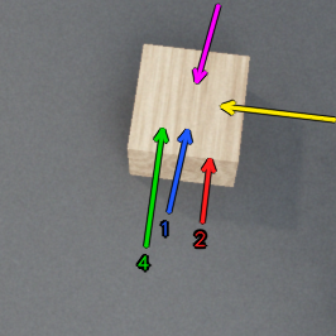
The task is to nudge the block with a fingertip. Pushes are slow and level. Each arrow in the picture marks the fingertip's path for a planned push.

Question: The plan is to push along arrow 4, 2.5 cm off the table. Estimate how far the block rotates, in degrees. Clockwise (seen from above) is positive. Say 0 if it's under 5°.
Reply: 16
